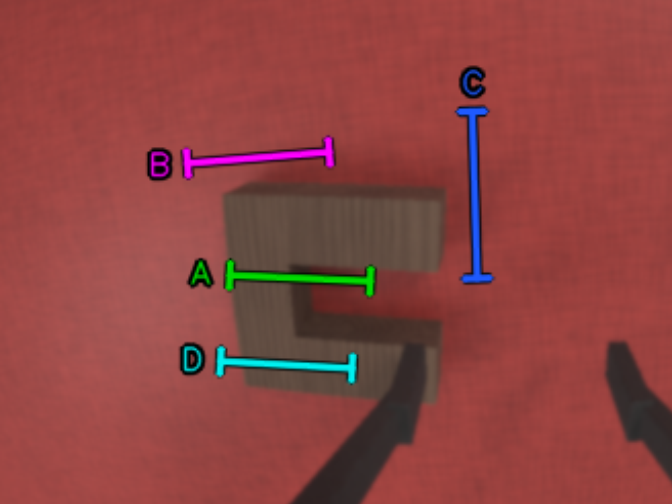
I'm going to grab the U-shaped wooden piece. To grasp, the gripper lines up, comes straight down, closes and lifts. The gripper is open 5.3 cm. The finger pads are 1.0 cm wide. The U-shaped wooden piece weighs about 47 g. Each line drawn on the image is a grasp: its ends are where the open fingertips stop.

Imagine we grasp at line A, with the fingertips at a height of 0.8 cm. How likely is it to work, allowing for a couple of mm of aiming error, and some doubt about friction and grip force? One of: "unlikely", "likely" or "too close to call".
likely
